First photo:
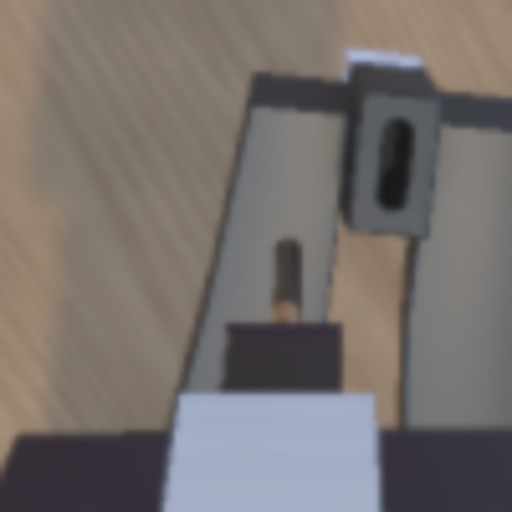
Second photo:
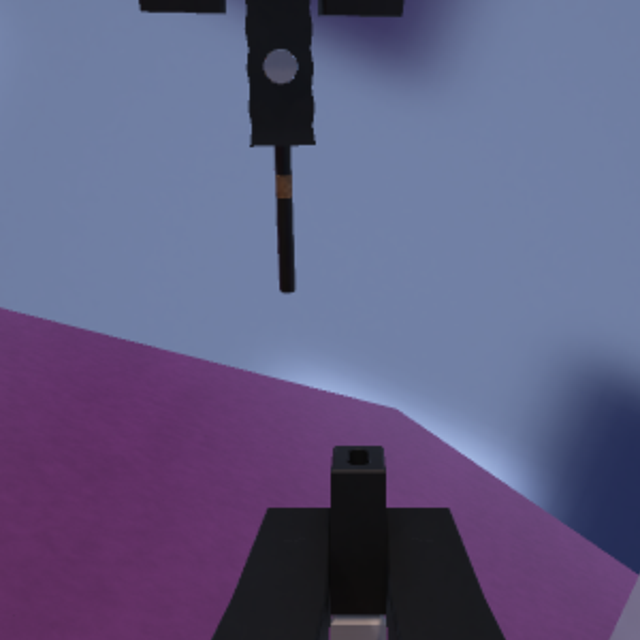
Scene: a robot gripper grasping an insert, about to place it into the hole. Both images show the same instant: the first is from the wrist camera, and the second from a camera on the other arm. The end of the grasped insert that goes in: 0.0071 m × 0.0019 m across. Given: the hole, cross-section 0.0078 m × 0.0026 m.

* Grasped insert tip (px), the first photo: [288, 281]
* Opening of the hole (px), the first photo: [395, 164]
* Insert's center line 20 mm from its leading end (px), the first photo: [283, 412]
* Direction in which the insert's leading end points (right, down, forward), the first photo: [0.01, -0.21, 0.98]
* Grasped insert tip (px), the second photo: [287, 286]
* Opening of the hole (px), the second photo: [358, 456]
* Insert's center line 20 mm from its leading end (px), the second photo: [281, 123]
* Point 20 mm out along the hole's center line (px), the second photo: [358, 306]
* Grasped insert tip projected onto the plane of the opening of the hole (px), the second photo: [288, 468]
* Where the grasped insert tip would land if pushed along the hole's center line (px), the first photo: [283, 217]
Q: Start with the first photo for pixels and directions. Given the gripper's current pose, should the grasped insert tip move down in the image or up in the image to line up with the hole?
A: Up
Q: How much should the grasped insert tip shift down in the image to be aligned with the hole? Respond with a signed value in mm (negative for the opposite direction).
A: -4.4
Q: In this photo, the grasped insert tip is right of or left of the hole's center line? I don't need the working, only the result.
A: Left
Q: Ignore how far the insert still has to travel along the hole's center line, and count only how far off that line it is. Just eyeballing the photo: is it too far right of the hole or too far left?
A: It's too far left.
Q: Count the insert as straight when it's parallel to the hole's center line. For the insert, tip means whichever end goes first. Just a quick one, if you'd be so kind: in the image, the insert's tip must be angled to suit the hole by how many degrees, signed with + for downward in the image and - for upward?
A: +11°
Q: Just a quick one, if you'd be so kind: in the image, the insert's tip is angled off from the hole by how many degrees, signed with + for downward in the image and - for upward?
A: -11°
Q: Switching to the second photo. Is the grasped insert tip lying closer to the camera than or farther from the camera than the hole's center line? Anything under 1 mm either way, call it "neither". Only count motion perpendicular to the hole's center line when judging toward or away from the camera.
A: Closer
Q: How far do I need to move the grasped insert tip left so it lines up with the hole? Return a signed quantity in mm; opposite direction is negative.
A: -9.1
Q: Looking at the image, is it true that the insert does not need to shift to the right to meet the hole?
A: No
